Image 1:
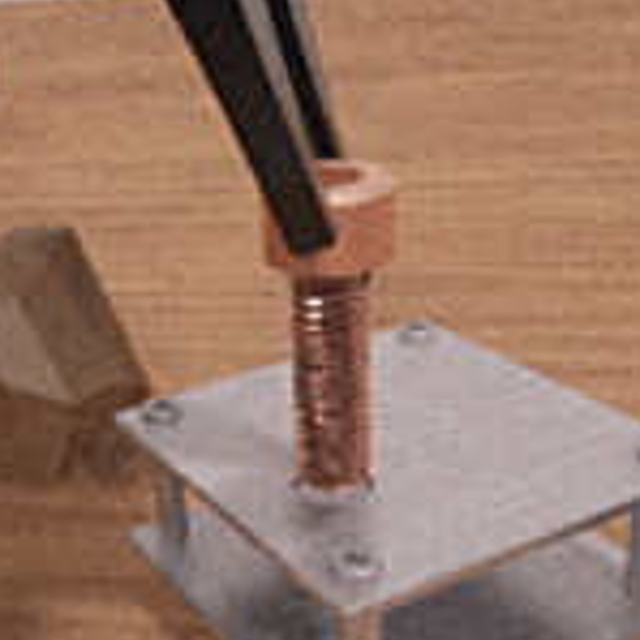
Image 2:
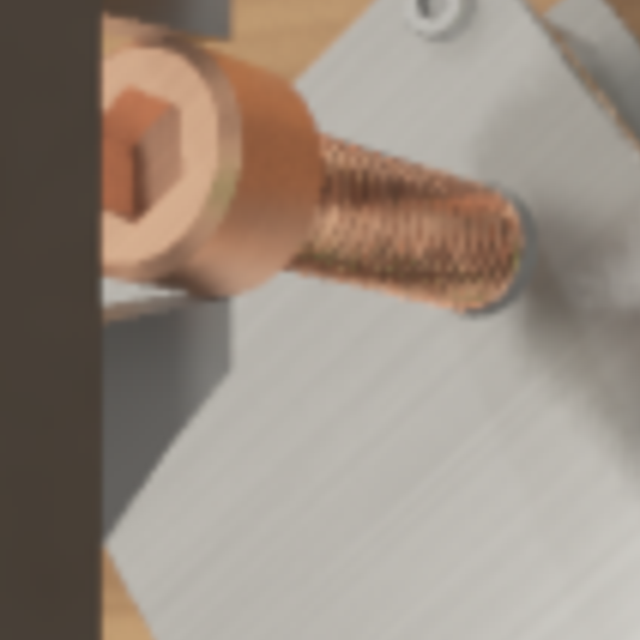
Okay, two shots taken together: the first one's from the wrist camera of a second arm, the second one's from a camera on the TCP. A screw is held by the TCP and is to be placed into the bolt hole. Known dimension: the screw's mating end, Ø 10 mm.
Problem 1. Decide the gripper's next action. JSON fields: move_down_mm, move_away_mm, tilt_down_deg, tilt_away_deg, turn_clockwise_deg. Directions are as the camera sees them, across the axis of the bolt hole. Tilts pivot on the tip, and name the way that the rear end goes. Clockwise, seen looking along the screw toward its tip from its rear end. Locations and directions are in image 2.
{"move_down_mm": 0.0, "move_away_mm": 0.0, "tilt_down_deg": 0, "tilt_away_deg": 0, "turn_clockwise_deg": 0}
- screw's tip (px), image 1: [333, 475]
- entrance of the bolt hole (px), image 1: [333, 483]
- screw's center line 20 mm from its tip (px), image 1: [330, 333]
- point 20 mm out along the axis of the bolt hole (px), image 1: [330, 343]
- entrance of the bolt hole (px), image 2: [478, 250]
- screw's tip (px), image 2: [469, 247]
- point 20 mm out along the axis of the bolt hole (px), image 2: [328, 209]
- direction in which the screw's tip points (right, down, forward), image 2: [0.55, 0.17, 0.82]
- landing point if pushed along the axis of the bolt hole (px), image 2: [478, 249]
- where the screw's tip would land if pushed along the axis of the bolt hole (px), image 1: [333, 483]
